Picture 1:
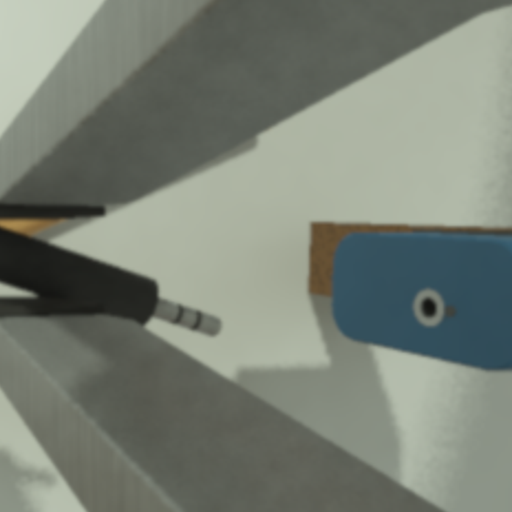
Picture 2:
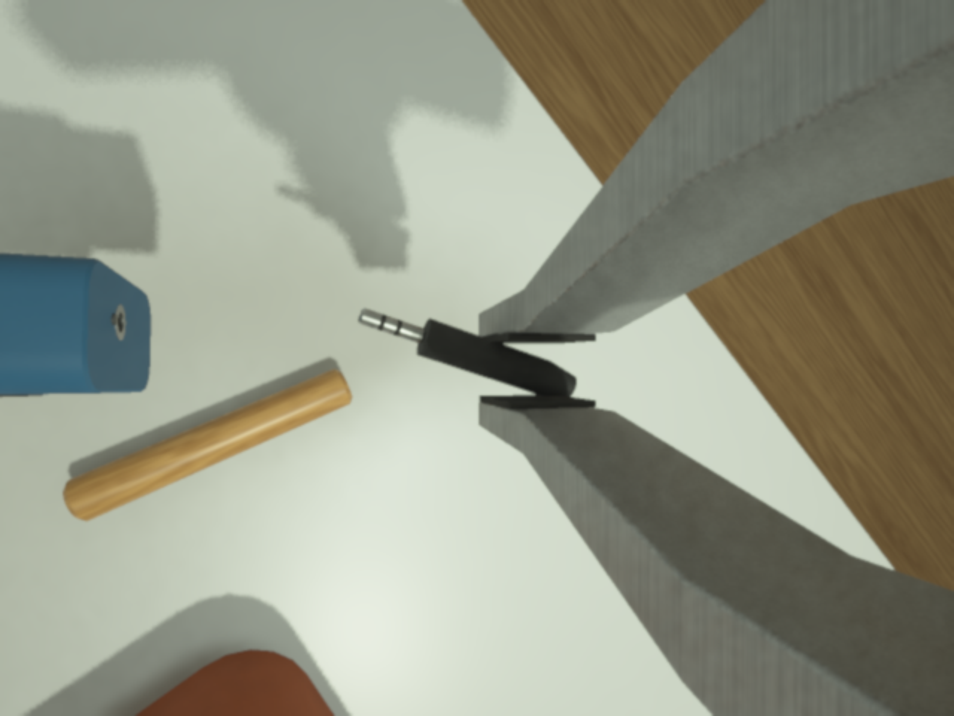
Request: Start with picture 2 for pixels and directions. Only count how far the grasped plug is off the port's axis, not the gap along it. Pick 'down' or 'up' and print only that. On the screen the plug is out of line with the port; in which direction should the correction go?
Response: down
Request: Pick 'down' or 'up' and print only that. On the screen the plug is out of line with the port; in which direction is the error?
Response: up
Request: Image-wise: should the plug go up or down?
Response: Down
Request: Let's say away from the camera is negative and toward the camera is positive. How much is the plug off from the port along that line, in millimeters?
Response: +0.9 mm
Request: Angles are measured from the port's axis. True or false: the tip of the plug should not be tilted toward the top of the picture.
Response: True
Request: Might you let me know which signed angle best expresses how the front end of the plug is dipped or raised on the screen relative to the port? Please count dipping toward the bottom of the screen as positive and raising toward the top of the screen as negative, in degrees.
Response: -17°
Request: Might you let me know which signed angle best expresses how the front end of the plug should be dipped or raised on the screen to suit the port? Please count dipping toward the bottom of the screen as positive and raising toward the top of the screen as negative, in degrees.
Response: +17°
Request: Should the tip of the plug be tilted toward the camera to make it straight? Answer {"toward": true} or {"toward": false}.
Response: {"toward": true}
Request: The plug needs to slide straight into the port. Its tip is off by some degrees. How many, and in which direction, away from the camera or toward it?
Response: 3 degrees, away from the camera.
